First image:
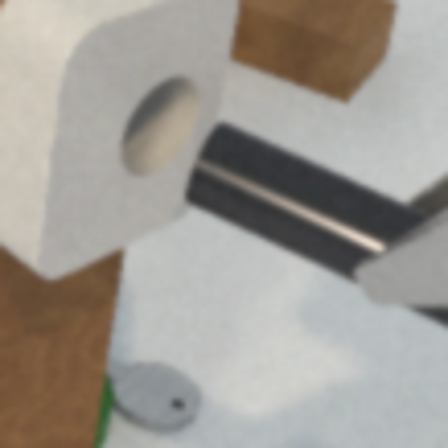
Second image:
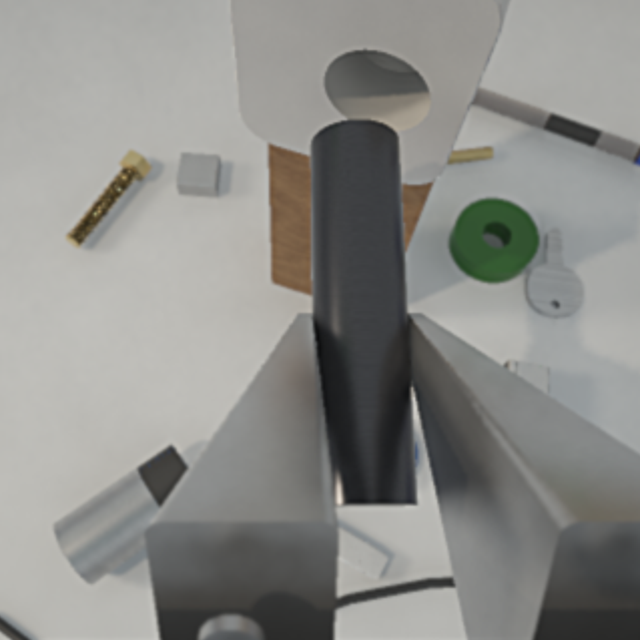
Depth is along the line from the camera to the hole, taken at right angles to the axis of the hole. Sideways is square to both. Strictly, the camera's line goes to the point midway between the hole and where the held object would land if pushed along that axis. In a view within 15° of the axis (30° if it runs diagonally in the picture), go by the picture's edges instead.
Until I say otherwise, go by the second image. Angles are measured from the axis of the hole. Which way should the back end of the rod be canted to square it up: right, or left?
It should be canted left.
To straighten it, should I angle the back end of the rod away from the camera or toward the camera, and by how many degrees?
Toward the camera, 2 degrees
